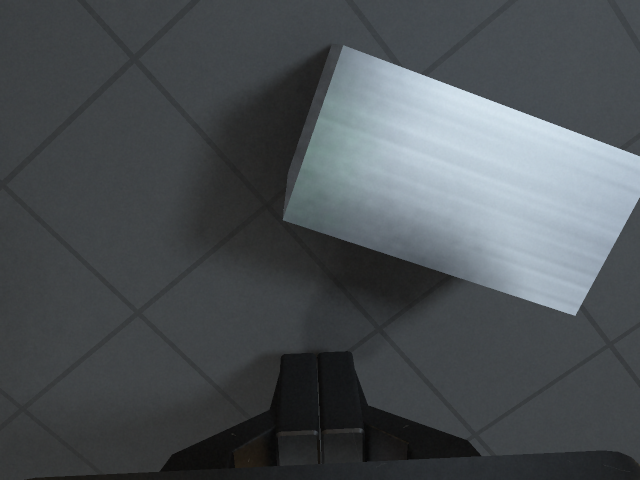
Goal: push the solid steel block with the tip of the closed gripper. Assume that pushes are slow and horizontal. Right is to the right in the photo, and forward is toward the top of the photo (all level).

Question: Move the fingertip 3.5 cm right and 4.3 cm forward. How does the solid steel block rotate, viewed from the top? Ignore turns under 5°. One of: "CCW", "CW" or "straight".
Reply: CCW

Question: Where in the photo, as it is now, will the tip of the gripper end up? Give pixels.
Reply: (495, 188)
